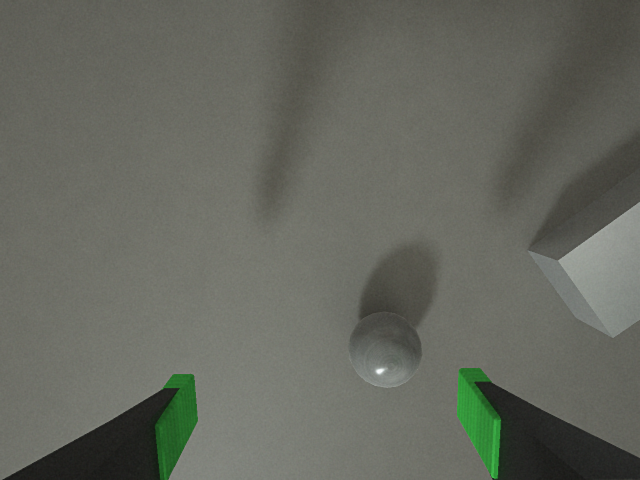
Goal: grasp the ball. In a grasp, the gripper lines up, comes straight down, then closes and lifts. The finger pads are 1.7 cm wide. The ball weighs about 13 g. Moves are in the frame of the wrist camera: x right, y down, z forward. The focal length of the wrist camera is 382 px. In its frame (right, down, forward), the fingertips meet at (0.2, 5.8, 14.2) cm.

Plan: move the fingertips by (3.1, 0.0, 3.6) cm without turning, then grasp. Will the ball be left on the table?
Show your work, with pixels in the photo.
Open fingertips: (287, 365) and (495, 361)
Their height above the table: 2.0 cm
Way in: clear.
The fingers overlap it by 1.4 cm from their tips.
Width at the pads: 3.3 cm
Once gripped, the pads press on it about 10° from head-on.
Weight: about 13 g
Center of mass: (384, 348), 0.6 cm horizontally from the middle of where it's gripped
The pads can hold that.
Answer: No.
